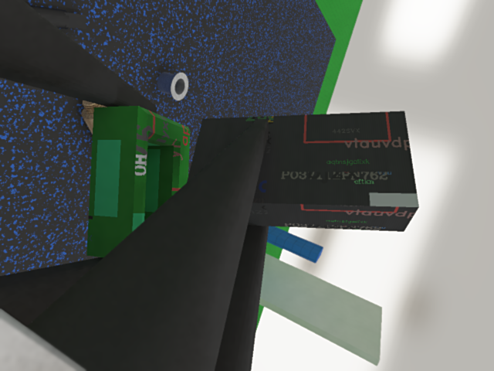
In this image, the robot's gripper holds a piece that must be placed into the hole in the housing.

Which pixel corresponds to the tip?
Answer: (201, 170)
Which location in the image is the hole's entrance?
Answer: (163, 189)
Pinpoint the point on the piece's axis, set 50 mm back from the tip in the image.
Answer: (336, 171)
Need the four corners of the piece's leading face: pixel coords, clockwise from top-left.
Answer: (202, 118), (216, 147), (200, 223), (182, 201)
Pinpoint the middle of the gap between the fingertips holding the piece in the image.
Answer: (266, 160)
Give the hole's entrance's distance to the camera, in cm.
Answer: 12.6 cm
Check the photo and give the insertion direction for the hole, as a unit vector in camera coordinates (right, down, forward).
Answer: [-0.96, -0.03, 0.27]
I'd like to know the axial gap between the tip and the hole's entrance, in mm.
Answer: 13.5 mm
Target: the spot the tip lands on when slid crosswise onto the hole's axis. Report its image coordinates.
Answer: (196, 190)
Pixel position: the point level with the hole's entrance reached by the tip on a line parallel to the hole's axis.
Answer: (169, 170)
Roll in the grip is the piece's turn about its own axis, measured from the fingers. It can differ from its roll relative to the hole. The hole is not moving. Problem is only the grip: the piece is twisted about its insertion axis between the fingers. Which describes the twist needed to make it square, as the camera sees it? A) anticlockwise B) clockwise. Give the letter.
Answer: B
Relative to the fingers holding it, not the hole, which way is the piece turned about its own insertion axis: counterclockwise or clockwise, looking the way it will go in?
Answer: Counterclockwise
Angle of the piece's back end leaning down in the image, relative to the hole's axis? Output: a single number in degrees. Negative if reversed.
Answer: -1
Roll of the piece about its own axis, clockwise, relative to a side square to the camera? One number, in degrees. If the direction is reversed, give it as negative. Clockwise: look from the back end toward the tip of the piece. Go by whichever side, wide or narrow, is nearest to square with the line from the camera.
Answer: 32
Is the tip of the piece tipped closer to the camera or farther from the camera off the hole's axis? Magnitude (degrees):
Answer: Closer, 2°
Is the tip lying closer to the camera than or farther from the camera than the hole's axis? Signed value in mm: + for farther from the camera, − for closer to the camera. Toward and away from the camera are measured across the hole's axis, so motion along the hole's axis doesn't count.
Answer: 4.2
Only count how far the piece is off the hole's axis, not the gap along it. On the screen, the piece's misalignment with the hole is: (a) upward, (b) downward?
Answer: (a) upward
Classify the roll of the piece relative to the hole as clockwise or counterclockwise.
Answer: Clockwise
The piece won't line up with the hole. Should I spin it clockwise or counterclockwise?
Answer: Spin it 28° counterclockwise.
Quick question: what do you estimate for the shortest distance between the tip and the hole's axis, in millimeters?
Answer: 8.7 mm
